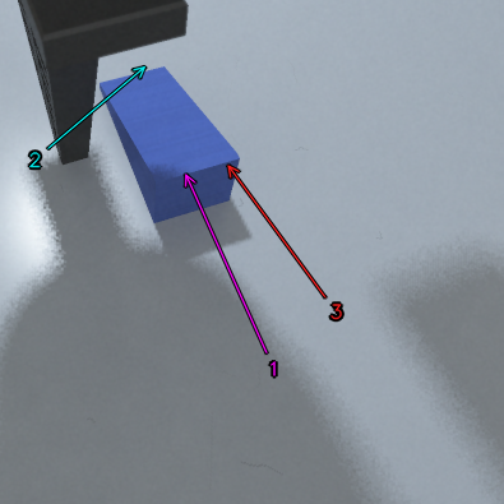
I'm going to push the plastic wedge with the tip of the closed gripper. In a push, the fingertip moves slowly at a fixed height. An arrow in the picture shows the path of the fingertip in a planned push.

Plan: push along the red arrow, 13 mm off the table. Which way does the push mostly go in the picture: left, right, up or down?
up

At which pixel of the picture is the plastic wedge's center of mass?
[168, 142]

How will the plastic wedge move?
It slides, and turns counterclockwise by about 5° (seen from above).
